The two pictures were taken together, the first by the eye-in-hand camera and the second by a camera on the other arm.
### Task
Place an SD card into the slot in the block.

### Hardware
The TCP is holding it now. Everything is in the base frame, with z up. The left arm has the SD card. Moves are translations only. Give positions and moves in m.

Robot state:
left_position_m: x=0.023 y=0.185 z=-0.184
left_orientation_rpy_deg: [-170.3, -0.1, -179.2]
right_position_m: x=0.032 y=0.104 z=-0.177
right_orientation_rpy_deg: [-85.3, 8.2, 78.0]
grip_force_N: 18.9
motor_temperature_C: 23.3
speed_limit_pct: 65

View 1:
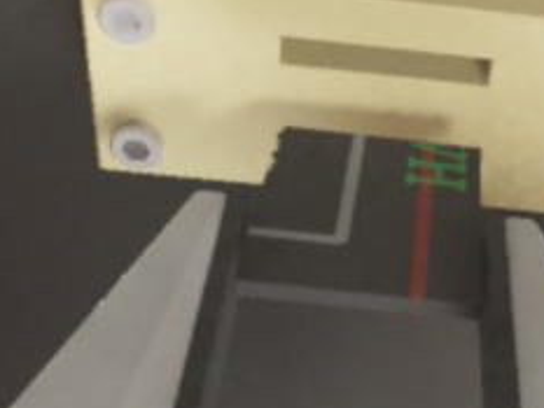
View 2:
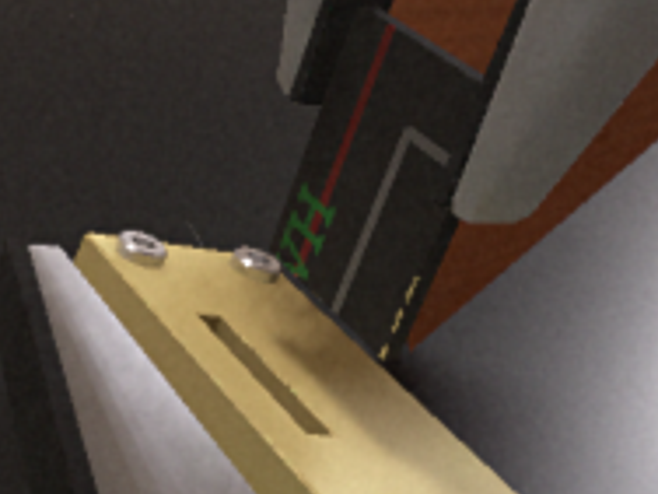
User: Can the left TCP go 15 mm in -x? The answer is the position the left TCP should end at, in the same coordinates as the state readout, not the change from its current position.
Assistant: x=0.008 y=0.185 z=-0.184
